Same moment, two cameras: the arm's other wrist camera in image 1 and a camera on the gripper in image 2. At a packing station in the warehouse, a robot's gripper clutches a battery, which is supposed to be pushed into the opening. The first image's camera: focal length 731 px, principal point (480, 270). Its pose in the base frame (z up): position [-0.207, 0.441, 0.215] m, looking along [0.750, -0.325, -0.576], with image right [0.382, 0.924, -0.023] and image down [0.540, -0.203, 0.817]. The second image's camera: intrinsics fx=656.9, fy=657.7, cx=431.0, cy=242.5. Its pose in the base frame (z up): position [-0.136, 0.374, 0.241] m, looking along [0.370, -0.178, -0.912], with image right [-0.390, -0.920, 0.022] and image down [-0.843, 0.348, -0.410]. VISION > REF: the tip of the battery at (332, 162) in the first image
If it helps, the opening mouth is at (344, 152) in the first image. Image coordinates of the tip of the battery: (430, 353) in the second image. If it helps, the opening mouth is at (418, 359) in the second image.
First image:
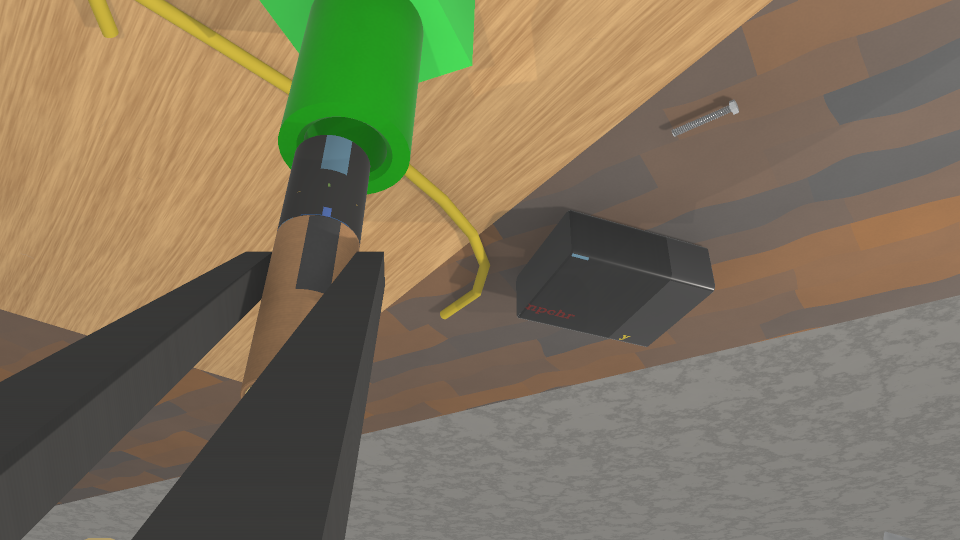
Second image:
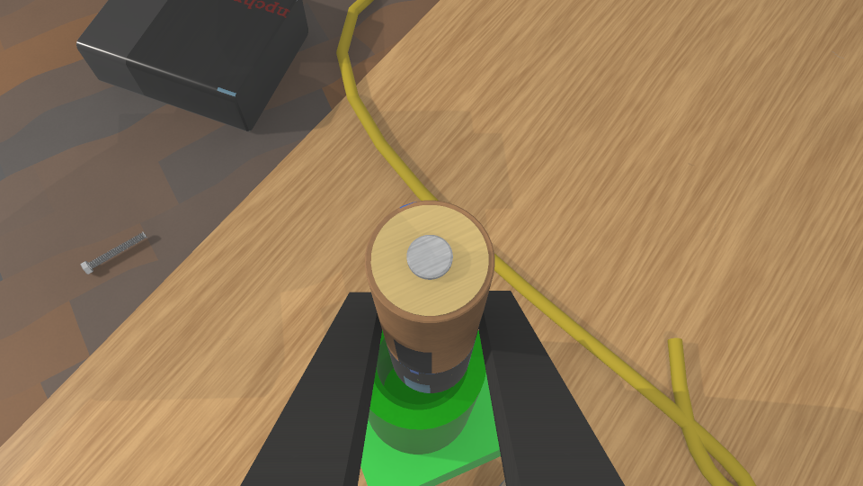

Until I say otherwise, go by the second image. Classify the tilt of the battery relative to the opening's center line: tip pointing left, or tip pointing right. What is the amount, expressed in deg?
right, 1 degree
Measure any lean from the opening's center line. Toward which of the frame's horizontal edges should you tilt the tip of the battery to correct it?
Toward the bottom edge
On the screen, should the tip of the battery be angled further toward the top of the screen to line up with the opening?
No
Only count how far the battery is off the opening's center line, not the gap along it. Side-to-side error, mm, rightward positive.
2.7 mm
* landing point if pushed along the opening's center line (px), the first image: (334, 154)
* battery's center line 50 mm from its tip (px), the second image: (430, 290)
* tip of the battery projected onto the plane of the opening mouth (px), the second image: (430, 356)
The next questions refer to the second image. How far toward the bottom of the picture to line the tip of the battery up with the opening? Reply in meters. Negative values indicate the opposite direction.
+0.0008
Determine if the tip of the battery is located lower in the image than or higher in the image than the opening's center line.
higher
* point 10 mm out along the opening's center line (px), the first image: (339, 182)
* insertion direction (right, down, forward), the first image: [0.02, -0.82, 0.58]
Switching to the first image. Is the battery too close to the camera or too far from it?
Too far
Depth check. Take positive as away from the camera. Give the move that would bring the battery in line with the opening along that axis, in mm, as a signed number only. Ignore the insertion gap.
-1.4
